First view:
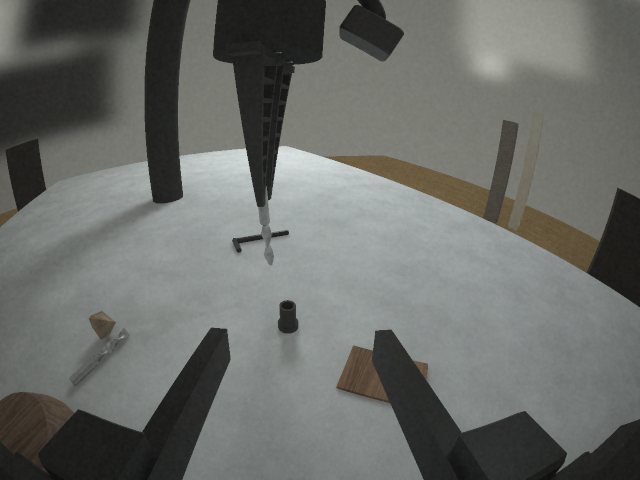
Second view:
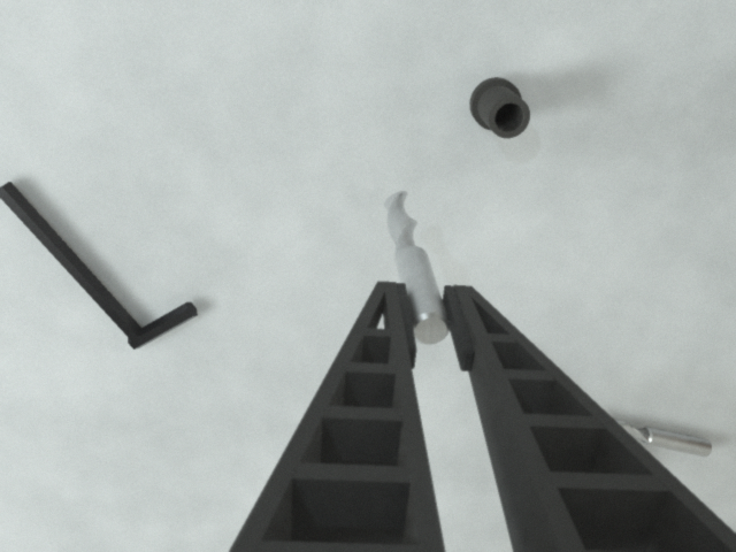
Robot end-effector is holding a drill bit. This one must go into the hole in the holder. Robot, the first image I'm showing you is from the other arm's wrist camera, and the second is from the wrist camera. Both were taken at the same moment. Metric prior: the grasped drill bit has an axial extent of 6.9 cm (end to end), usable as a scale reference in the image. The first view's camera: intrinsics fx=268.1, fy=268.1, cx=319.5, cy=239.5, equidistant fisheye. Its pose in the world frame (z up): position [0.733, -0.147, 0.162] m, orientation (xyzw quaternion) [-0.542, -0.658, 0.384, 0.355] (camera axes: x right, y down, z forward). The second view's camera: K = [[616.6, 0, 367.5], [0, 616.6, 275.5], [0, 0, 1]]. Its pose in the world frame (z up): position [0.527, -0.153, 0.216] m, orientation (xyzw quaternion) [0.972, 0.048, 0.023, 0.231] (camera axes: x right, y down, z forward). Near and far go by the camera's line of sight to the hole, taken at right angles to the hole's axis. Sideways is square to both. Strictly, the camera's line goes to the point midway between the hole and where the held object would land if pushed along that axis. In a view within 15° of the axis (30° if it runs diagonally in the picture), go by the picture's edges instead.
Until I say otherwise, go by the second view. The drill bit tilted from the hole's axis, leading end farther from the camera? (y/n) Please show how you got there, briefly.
Leading end at [395, 199]
50 mm back along its center line: [418, 283]
If it were straight, that would be at [409, 272]
The difference has a component of 13.9 px farther from the camera
At about 3.86 px/mm, that's 13.9 / 3.86 = 3.6 mm
Its back end leans asin(3.6 / 50) = 4° that way, so its leading end points closer to the camera
So: No
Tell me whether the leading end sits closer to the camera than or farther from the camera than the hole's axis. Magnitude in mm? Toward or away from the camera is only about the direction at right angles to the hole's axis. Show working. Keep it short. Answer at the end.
The second view: leading end at [395, 199], hole at [509, 117]
The first view: leading end at [269, 263], hole at [287, 305]
Let g be the gap along the axis, d the offset away from the second view's camera, and s the offset to the right in the second view
s ≈ -41.8 mm
In the second view it looks -7.8 mm out along the axis: 0.32 g + 0.9 d + 0.31 s = -7.8
In the first view it looks 36.9 mm out along the axis: 0.75 g - 0.23 d - 0.62 s = 36.9
Solving: g = 14.8 mm, d = 0.5 mm
So: 0.5 mm farther
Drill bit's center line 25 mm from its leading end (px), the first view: [266, 237]
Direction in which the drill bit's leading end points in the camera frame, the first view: [0.01, 0.87, 0.49]
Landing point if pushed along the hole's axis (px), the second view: [392, 183]
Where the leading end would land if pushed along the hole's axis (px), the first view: [270, 277]
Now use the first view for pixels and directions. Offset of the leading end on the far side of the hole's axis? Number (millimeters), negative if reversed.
+39.7
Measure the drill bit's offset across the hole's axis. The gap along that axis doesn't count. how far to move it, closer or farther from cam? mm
closer, 39.7 mm
